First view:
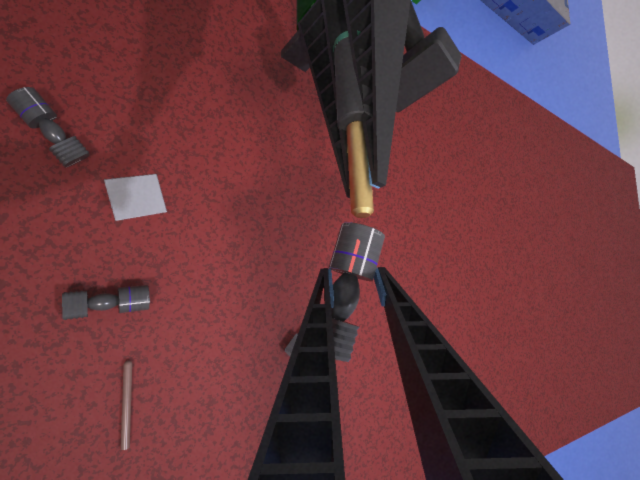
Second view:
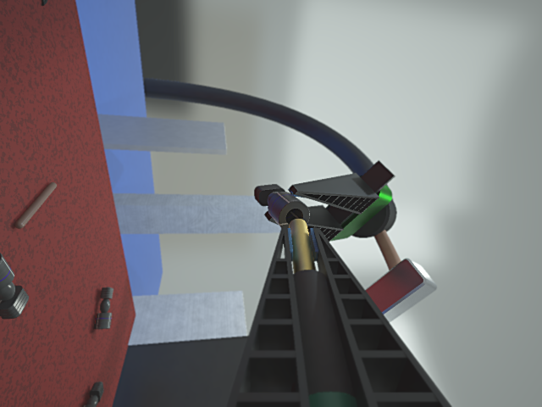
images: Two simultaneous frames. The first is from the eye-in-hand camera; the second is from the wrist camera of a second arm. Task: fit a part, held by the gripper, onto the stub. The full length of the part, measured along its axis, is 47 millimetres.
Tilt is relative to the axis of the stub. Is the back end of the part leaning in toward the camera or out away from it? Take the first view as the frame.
away

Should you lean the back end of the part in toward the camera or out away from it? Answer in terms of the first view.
toward

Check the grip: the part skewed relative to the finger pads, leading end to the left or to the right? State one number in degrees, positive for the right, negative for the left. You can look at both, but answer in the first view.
+18

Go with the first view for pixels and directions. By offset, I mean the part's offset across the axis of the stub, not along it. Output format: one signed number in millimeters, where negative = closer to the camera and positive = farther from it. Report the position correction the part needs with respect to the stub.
-1

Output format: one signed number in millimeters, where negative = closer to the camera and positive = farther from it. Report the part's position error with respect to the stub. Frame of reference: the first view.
1
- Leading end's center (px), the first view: (363, 230)
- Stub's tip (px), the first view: (362, 215)
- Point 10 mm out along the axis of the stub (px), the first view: (364, 240)
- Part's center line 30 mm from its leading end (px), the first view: (341, 307)
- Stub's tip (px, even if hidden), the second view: (297, 224)
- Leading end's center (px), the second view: (294, 217)
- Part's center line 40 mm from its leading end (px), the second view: (269, 194)
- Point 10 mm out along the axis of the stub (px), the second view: (295, 214)
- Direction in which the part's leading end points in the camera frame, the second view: [0.31, 0.31, -0.90]
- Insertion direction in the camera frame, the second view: [0.00, 0.46, -0.89]
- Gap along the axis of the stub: 6 mm
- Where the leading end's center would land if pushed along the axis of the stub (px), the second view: (295, 223)
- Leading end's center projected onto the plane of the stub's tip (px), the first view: (362, 216)

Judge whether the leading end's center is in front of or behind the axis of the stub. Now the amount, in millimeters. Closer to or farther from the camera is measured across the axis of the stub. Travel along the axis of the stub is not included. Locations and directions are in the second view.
In front, 1 mm

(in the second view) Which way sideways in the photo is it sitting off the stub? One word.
left

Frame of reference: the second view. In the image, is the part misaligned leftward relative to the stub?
Yes
